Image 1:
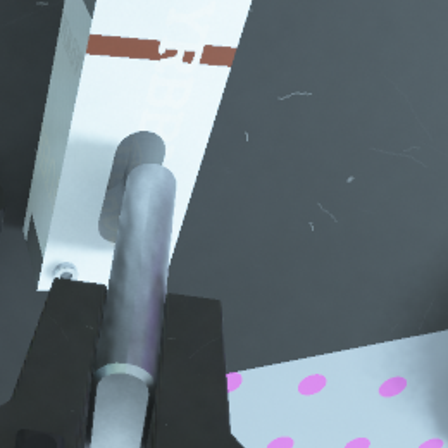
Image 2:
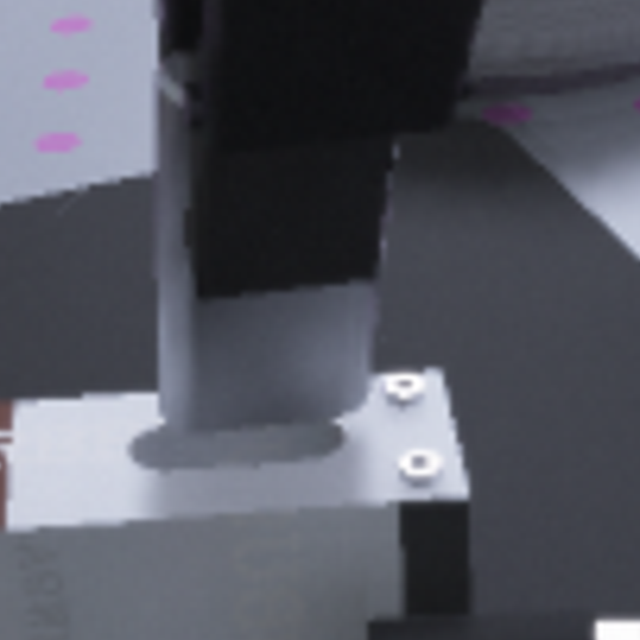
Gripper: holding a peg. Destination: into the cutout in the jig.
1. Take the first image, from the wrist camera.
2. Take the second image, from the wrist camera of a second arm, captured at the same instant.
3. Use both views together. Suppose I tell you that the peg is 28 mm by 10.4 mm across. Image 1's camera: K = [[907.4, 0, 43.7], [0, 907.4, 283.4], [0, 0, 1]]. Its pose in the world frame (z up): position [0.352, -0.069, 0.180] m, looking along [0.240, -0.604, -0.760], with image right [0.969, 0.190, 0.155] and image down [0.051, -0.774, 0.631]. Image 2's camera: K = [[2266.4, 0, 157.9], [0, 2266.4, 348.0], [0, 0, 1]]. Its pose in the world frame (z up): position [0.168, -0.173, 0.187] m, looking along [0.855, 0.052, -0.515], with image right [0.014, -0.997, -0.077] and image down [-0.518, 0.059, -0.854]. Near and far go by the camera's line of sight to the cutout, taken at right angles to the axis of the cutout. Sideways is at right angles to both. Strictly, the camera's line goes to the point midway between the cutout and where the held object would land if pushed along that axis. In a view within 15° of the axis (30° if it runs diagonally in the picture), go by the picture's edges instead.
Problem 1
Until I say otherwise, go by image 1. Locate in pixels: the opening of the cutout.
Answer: (130, 189)
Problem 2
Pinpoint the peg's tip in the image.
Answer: (146, 215)
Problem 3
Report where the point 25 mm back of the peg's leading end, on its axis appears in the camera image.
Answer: (136, 292)
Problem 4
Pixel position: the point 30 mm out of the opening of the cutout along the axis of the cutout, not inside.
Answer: (167, 277)
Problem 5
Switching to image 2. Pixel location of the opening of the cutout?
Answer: (236, 442)
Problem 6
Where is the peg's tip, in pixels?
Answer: (262, 400)
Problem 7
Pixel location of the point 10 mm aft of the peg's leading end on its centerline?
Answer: (265, 350)
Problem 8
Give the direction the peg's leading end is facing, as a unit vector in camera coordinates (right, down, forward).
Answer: [0.00, 0.65, 0.76]
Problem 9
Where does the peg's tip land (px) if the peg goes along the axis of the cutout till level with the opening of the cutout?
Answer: (264, 425)
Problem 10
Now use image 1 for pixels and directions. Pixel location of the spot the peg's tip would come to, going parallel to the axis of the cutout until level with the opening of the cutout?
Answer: (142, 205)
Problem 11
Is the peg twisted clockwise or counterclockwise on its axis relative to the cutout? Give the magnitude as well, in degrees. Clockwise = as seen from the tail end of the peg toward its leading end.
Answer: 7 degrees counterclockwise
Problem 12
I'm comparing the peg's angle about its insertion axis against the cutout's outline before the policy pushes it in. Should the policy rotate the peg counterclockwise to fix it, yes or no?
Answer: No.
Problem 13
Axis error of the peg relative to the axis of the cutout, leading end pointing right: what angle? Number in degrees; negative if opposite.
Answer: +17
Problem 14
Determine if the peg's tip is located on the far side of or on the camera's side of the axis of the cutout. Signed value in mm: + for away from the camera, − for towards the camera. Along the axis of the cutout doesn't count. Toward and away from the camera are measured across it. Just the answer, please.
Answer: +5.2
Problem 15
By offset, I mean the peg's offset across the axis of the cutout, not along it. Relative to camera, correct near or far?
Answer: Near
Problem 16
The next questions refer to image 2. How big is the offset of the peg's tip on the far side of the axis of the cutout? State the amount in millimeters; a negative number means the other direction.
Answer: +3.6
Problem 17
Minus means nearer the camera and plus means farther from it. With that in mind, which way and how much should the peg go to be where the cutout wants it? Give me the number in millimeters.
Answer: -3.6 mm
